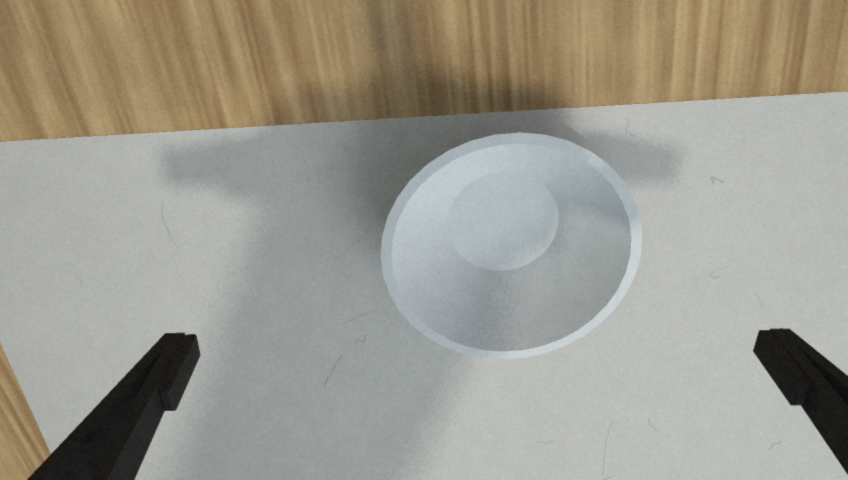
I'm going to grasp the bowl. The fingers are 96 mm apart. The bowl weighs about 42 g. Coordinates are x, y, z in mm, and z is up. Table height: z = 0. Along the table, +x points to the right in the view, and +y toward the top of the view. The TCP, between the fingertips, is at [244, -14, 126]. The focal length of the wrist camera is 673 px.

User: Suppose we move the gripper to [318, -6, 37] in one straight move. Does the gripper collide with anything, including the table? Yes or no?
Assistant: No

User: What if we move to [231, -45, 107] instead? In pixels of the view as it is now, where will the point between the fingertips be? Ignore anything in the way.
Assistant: [403, 401]

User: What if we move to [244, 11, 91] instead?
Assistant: [467, 130]

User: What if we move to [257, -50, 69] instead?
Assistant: [503, 316]

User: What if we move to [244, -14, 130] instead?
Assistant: [479, 358]

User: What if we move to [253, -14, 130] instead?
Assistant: [531, 356]

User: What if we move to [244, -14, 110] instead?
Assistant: [471, 289]
